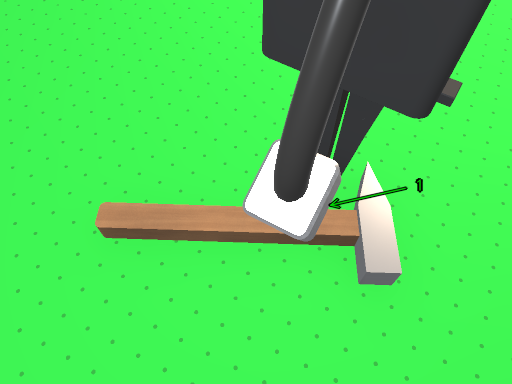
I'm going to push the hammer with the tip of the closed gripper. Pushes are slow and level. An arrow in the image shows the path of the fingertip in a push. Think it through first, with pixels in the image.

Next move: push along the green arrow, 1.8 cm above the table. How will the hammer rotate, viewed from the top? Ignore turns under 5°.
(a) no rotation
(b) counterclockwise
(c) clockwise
Center of mass: (354, 230)
Path: (405, 188) to (330, 205)
Looking along the push, its line passes 1.9 cm right of the center of mass.
Pushing on the right turns it counterclockwise.
Answer: b
